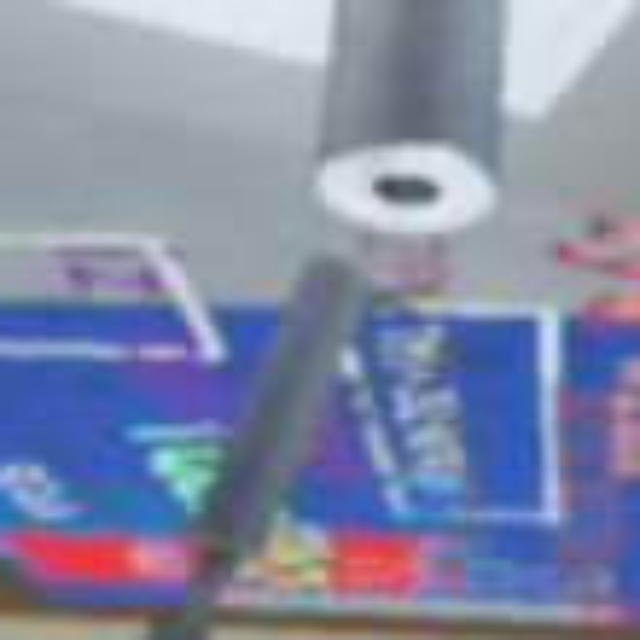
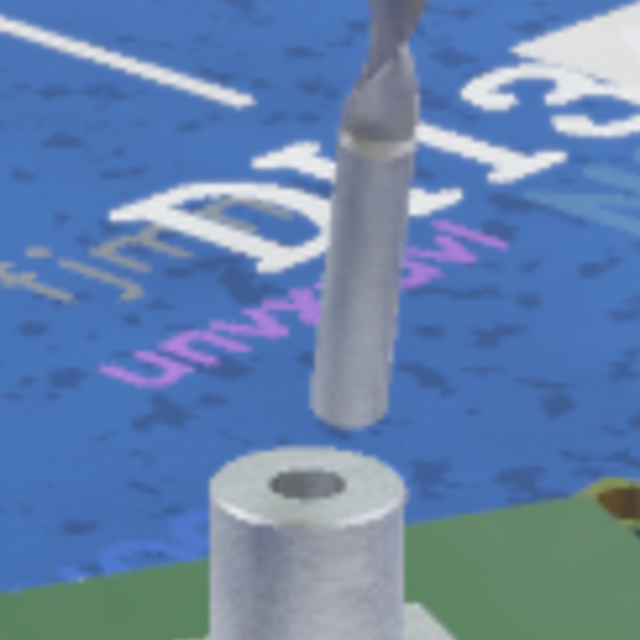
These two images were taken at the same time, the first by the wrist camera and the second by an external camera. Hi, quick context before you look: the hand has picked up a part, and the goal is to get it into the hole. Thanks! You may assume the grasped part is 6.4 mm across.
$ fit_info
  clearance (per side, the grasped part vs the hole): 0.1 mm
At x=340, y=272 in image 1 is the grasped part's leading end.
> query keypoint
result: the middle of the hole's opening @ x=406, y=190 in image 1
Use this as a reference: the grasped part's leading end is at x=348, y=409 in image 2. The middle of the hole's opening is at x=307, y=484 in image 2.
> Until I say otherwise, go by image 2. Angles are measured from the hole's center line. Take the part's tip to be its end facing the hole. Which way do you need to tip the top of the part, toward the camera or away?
away
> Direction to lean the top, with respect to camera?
Away from the camera.
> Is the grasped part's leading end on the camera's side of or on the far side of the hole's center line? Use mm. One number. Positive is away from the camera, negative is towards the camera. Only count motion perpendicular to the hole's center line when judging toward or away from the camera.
-4.1
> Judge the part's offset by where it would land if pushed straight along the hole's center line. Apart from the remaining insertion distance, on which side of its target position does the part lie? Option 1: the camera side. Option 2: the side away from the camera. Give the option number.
1
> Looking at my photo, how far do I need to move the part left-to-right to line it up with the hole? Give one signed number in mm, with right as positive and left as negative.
-3.4 mm
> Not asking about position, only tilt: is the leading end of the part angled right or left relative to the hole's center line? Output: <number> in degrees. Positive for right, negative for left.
-4
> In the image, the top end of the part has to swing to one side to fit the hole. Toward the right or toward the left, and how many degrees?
Toward the left, 4°
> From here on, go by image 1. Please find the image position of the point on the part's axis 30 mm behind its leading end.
x=212, y=569
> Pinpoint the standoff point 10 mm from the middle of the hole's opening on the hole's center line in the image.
x=398, y=292
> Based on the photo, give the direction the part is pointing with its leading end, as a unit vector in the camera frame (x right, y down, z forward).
[0.32, -0.84, 0.43]
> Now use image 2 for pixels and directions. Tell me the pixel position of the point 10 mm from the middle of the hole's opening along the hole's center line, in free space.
x=308, y=374
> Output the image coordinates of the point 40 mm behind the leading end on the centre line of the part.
x=390, y=14
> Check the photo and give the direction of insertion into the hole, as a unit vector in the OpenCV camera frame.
[-0.01, 0.90, 0.44]
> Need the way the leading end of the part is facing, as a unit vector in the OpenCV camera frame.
[-0.08, 0.73, 0.68]
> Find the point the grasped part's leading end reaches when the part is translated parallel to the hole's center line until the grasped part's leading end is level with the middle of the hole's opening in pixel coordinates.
x=347, y=504
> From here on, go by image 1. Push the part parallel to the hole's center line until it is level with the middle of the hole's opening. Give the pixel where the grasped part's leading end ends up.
x=348, y=185
